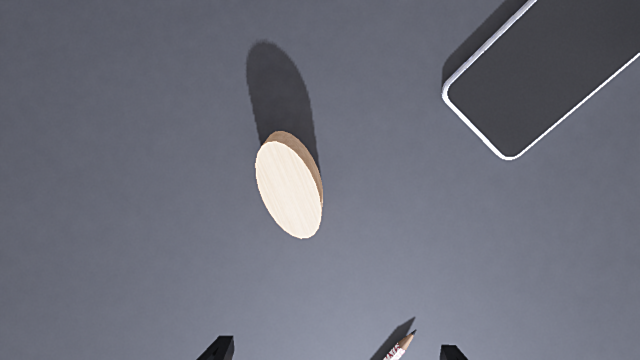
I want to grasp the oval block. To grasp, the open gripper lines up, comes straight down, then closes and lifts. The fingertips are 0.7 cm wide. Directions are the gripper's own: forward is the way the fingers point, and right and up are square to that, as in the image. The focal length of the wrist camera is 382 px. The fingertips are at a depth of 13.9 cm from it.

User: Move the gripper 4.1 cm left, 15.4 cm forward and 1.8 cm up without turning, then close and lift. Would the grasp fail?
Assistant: No
